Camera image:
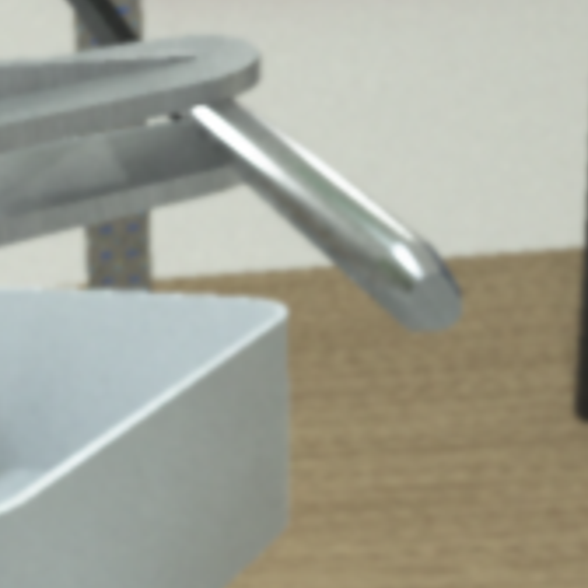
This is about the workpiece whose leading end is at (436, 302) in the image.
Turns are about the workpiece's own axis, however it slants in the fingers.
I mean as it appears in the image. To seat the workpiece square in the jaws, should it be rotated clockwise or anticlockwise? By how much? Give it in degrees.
30° clockwise
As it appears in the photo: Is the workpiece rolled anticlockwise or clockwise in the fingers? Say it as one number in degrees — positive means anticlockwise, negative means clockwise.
30
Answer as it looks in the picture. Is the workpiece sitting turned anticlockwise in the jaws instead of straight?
Yes
